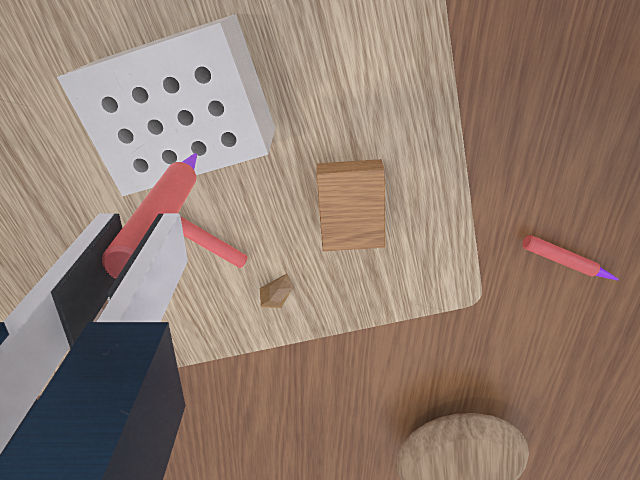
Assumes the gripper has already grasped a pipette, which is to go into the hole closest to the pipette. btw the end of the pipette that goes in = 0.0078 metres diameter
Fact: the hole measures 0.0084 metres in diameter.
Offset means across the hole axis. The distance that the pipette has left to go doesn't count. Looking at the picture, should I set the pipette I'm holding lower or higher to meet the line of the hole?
higher
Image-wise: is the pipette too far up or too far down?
Too far down
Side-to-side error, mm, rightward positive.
4.0 mm
